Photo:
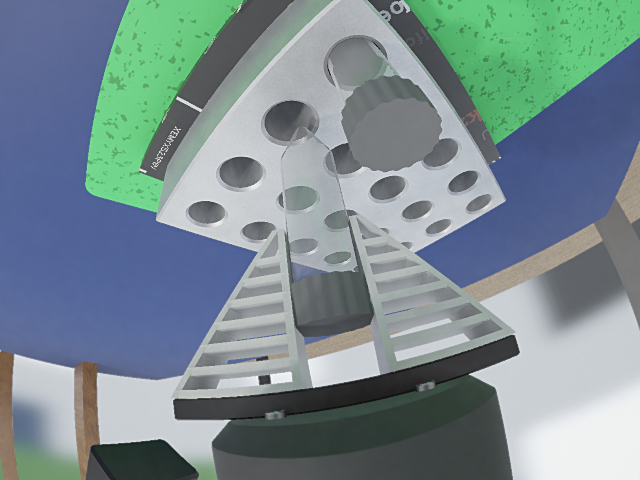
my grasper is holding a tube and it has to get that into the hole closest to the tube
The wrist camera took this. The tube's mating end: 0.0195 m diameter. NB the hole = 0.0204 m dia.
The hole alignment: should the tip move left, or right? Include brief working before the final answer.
Tip at (301, 131), hole at (290, 124)
Gap along the axis ≈ 0.2 mm
Pushed straight in, it lands at (301, 130)
Its miss has a component of 10.2 px right
Scale that way ≈ 2.52 px/mm
Offset = 10.2 / 2.52 = 4.0 mm
So: left
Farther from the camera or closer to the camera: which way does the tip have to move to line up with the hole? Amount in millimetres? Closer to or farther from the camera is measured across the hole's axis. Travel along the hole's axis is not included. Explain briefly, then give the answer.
Tip at (301, 131), hole at (290, 124)
Gap along the axis ≈ 0.2 mm
Pushed straight in, it lands at (301, 130)
Its miss has a component of 8.5 px farther from the camera
Scale that way ≈ 1.95 px/mm
Offset = 8.5 / 1.95 = 4.4 mm
So: closer, 4.4 mm
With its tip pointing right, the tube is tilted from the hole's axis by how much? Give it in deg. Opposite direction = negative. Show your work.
Tip at (301, 131)
50 mm back along its center line: (319, 238)
If it were straight, that would be at (321, 235)
The difference has a component of 2.3 px left
At about 3.33 px/mm, that's 2.3 / 3.33 = 0.7 mm
Its tail end leans asin(0.7 / 50) = 1° that way, so its tip points right
So: +1
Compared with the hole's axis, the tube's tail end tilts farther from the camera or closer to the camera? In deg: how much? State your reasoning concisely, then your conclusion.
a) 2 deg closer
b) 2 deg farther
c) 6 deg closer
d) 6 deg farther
If it were straight, the tube would be seen about 38° from end-on
It's seen about 40° from end-on
Its tail end leans 40 - 38 = 2° farther from the camera, so its tip points closer to the camera
So: b
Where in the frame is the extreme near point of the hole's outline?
(286, 103)
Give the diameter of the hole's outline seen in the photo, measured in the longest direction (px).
52 px
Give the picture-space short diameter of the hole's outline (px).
40 px
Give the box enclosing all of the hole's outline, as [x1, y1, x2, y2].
[264, 102, 315, 143]
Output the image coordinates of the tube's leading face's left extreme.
(295, 132)
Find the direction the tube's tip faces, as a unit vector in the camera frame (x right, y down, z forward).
[-0.16, -0.87, 0.47]
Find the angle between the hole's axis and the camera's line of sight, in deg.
36 deg
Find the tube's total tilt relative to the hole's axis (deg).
2 deg
